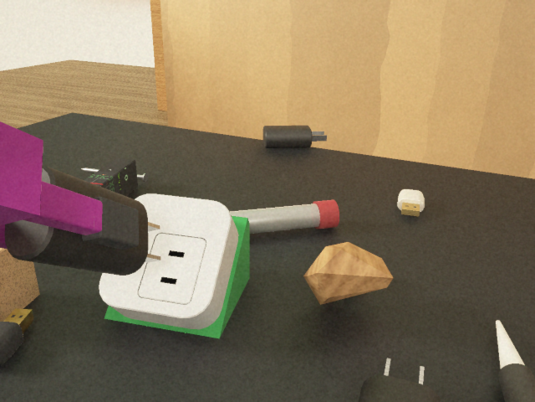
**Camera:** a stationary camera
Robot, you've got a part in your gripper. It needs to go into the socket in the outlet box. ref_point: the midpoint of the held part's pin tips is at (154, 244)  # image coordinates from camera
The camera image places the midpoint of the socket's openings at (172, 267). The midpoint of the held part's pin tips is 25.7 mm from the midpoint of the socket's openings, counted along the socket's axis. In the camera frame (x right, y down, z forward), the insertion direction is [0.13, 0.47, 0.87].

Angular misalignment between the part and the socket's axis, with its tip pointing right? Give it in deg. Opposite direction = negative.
+16

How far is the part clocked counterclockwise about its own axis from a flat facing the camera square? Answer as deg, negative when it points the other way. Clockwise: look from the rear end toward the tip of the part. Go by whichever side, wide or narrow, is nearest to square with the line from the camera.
+22

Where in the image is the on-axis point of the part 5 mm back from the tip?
(146, 242)

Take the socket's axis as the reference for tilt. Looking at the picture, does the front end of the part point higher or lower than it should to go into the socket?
higher

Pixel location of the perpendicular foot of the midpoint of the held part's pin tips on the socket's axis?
(153, 244)

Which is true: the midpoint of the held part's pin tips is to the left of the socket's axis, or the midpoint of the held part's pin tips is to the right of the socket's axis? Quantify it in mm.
Right, 0.3 mm

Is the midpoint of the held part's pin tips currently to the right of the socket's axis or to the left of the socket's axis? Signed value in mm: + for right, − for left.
+0.3

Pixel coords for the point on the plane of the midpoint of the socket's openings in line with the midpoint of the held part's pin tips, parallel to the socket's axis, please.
(173, 266)

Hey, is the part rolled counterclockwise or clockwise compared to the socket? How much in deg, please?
Counterclockwise, 13 degrees

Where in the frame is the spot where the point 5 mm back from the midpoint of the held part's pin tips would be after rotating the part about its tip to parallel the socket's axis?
(150, 239)
